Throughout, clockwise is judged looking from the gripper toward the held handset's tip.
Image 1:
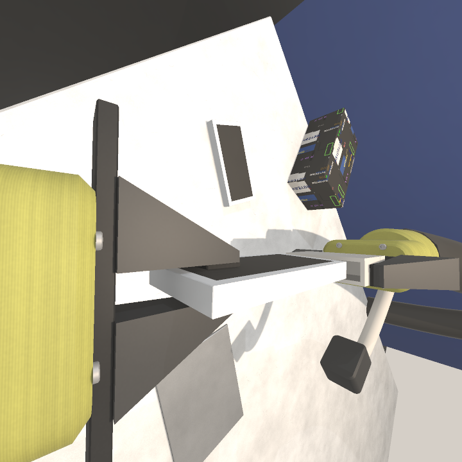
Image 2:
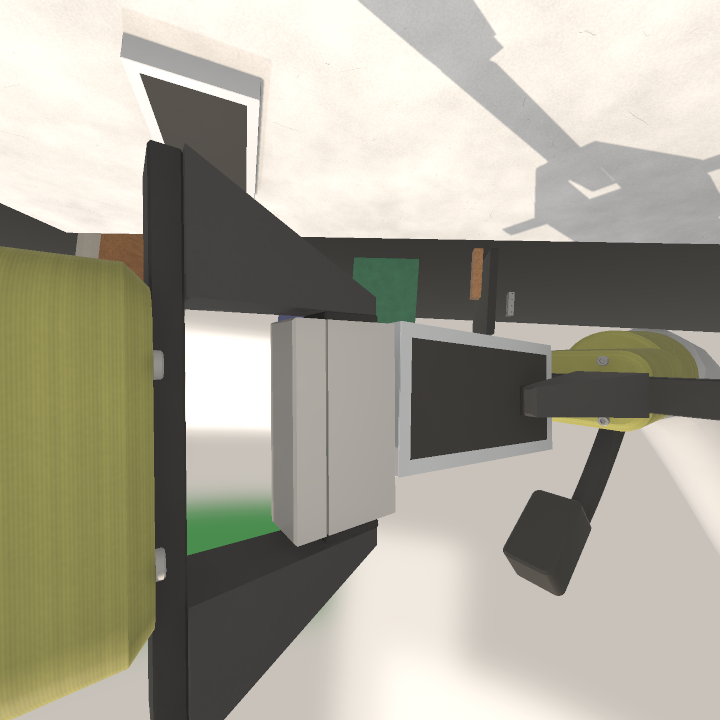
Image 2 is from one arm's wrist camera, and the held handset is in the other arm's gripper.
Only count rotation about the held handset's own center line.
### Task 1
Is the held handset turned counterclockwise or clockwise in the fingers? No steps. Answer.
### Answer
clockwise
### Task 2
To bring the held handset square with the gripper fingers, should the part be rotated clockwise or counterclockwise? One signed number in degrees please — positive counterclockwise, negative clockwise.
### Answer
3
